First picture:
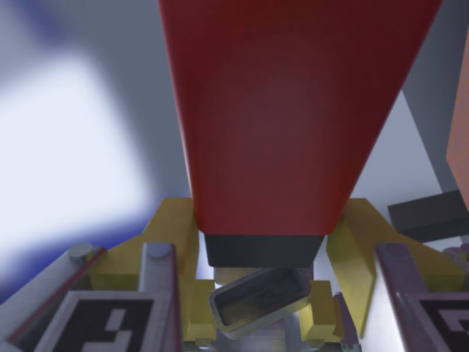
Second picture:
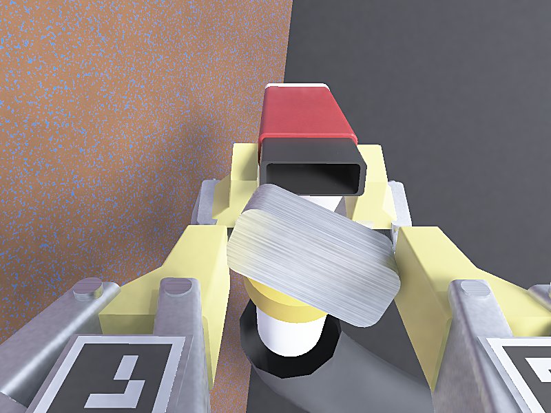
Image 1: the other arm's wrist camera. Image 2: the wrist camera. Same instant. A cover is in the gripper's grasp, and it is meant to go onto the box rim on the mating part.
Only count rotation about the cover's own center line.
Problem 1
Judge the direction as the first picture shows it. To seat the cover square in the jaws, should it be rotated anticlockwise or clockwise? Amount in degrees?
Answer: 23° clockwise

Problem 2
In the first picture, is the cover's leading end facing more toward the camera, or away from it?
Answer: Toward

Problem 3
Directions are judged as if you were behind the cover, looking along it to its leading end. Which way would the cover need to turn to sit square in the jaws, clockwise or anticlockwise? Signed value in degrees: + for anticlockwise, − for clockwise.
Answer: 23

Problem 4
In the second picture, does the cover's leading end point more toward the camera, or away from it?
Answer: Away
